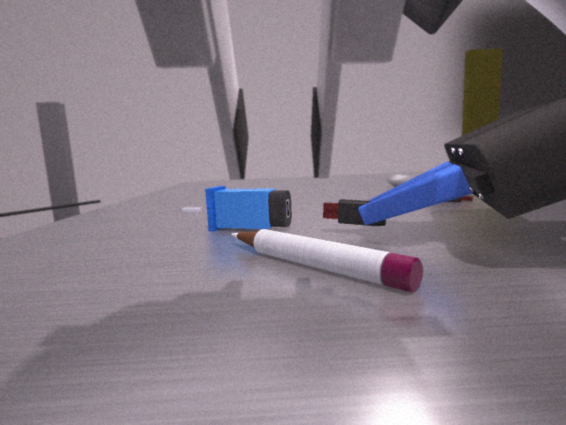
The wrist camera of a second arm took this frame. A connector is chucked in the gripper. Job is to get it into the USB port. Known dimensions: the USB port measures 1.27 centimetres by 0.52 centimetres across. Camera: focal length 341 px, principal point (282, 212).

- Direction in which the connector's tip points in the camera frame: [-0.93, -0.07, 0.35]
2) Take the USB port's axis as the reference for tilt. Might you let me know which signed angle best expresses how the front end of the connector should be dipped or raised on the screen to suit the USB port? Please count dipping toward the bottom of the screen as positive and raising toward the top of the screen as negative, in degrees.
+3°
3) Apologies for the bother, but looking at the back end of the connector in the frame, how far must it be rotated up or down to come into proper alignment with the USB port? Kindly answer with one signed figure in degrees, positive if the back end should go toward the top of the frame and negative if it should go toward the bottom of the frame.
+3°
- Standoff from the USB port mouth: 30.5 mm
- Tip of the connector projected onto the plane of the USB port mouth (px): (286, 209)
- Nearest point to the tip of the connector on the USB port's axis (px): (324, 208)
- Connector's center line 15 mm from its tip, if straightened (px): (343, 210)
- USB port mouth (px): (287, 208)
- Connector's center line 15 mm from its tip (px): (343, 211)
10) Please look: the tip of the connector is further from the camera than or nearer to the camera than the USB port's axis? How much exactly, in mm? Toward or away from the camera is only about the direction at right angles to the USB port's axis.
Can't tell exactly from this view: somewhere between 11.0 mm nearer and 0.0 mm. A closer look or another angle would help.
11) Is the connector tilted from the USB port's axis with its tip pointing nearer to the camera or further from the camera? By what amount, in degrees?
2° further
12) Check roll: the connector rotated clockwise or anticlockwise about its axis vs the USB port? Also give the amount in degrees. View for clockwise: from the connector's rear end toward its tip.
Can't tell exactly from this view: probably between 16° clockwise and 14° anticlockwise. I'd look again from closer, or from another side.
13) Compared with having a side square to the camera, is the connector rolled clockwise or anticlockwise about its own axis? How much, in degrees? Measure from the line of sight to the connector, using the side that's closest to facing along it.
Unclear from this view: somewhere between 15° clockwise and 16° anticlockwise. I'd look again from closer, or from another side.
